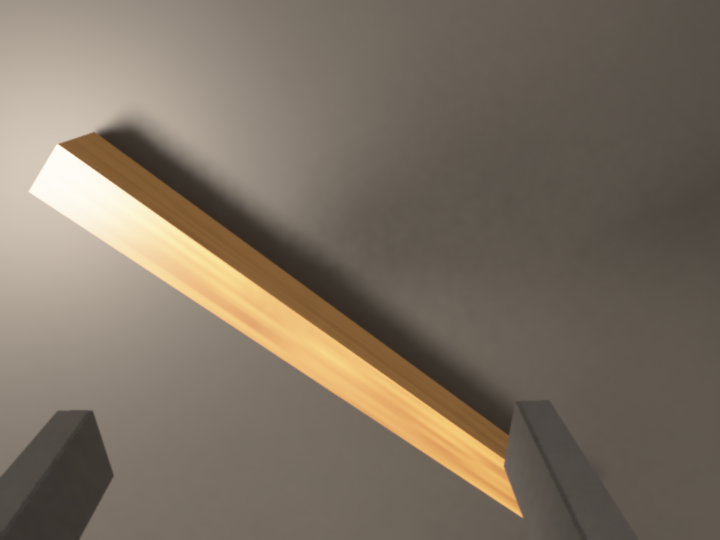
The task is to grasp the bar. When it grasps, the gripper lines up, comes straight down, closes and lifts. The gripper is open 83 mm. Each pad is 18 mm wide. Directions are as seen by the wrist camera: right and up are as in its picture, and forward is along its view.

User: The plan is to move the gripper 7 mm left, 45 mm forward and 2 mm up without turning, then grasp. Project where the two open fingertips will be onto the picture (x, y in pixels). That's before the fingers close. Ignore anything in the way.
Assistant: [163, 380] and [438, 374]

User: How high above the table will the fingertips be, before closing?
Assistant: 27 mm

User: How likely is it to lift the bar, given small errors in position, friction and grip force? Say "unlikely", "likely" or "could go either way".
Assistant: unlikely

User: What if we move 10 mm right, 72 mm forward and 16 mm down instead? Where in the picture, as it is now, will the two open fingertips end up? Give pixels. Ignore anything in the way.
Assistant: [243, 413] and [473, 408]

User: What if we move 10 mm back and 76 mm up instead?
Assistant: [74, 48] and [525, 46]

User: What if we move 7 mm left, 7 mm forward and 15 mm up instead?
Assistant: [90, 362] and [466, 355]

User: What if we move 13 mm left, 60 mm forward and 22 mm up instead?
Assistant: [164, 311] and [414, 307]

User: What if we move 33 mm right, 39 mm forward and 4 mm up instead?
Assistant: [292, 380] and [577, 374]

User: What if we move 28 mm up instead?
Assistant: [104, 308] and [508, 301]
